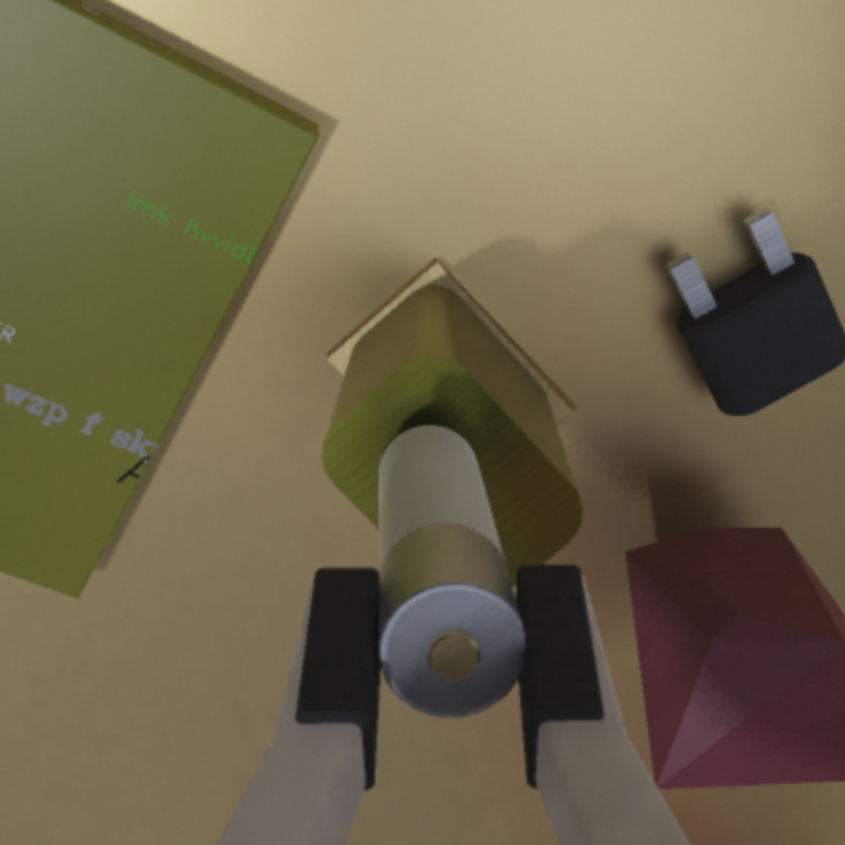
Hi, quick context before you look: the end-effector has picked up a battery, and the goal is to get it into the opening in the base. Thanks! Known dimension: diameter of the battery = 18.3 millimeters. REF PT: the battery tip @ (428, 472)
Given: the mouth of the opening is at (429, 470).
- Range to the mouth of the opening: 20.3 cm
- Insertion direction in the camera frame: [0.00, -0.24, 0.97]
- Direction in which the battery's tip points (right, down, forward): [-0.06, -0.20, 0.98]
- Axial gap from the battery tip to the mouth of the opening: 8.1 mm
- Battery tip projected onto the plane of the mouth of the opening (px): (429, 456)
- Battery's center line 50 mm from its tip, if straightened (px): (424, 610)
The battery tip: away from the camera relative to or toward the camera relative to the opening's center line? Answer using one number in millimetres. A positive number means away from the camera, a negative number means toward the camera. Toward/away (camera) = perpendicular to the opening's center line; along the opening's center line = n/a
-2.8
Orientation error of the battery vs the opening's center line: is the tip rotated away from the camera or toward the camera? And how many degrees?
Away, 2 deg
